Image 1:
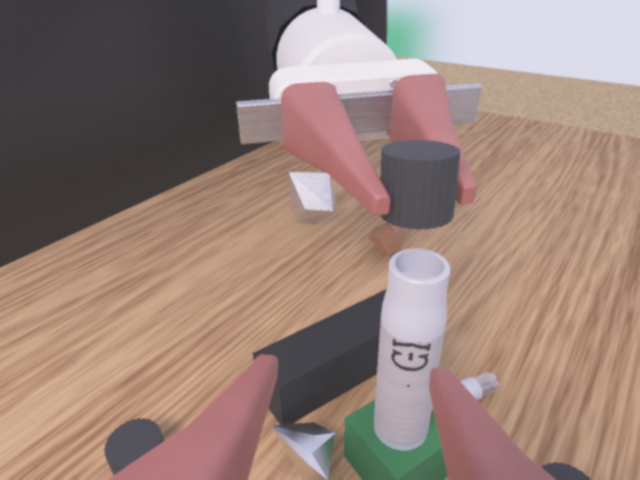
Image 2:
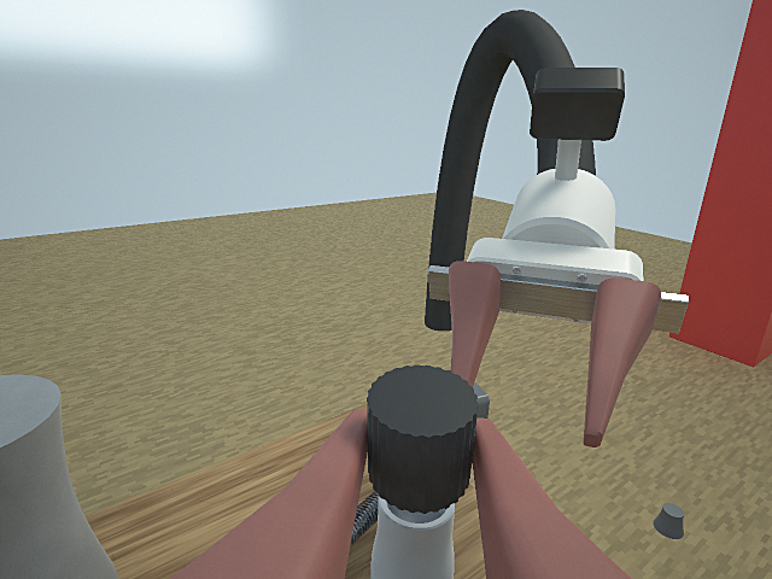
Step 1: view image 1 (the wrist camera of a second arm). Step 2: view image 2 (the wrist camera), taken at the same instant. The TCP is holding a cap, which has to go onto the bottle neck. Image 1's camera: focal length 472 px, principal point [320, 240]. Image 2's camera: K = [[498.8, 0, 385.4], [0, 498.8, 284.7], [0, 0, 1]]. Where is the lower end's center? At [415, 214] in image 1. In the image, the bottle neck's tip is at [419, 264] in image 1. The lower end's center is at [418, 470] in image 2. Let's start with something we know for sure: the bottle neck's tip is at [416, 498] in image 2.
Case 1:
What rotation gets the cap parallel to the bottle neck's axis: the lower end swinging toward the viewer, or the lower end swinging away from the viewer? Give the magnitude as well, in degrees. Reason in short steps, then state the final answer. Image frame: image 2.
If it were straight, the cap would be seen about 50° from end-on
It's seen about 43° from end-on
Its upper end leans 50 - 43 = 7° toward the viewer, so its lower end points away from the viewer
So: 7° toward
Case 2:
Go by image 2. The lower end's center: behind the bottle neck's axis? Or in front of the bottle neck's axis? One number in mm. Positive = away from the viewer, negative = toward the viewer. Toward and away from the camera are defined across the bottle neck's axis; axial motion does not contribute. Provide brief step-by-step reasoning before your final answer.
Image 2: lower end at [418, 470], bottle neck at [416, 498]
Image 1: lower end at [415, 214], bottle neck at [419, 264]
Let g be the gap along the axis, d the offset away from image 2's camera, and s the offset to the right in image 2
s ≈ 0.1 mm
In image 2 it looks 8.0 mm out along the axis: 0.73 g + 0.68 d = 8.0
In image 1 it looks 20.8 mm out along the axis: 0.82 g - 0.52 d - 0.24 s = 20.8
Solving: g = 19.5 mm, d = -9.2 mm
So: -9.2
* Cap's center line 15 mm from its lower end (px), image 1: [418, 180]
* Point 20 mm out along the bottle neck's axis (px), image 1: [424, 224]
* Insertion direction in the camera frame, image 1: [0.02, 0.84, 0.54]
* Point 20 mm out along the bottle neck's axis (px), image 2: [419, 449]
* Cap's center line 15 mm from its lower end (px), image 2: [420, 432]
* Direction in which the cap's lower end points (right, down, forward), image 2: [-0.01, 0.90, 0.45]
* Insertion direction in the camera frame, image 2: [-0.03, 0.94, 0.34]
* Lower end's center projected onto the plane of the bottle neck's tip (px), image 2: [415, 520]
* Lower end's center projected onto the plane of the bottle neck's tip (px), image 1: [411, 252]
